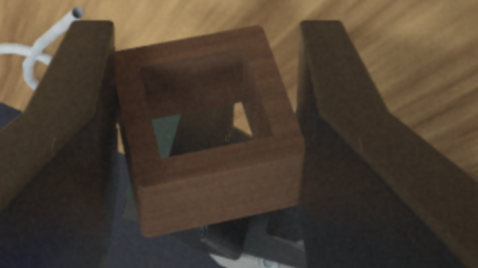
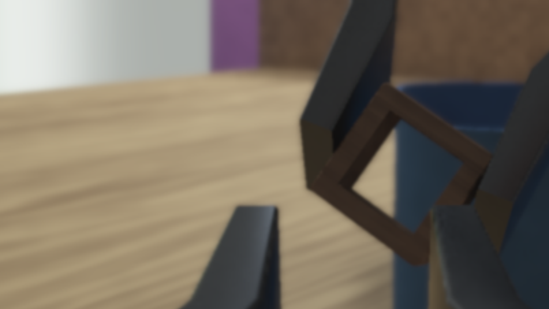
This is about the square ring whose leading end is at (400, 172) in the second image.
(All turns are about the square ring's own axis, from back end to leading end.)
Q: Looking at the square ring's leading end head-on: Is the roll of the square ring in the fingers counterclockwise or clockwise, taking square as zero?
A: Clockwise
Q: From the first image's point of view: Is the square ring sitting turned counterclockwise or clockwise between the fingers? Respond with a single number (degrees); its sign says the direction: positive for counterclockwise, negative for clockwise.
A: +13.6
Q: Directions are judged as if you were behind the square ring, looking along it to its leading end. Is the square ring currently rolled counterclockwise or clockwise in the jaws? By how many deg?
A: Counterclockwise, 13.6°
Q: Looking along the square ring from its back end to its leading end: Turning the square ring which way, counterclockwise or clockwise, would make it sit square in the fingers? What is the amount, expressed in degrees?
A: Clockwise, 13.6°
